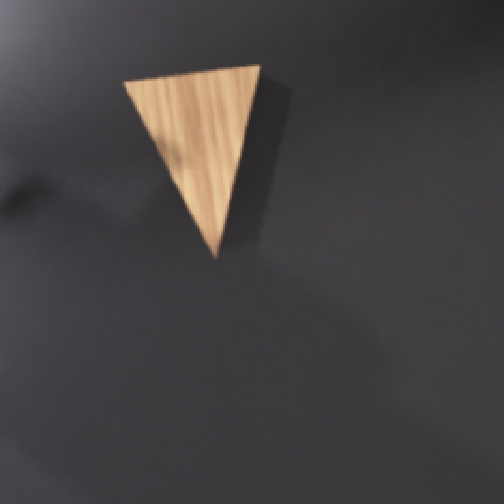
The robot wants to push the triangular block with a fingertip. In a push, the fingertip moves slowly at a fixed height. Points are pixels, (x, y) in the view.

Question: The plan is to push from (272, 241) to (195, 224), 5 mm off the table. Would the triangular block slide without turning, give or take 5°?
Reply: No

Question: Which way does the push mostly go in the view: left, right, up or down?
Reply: left
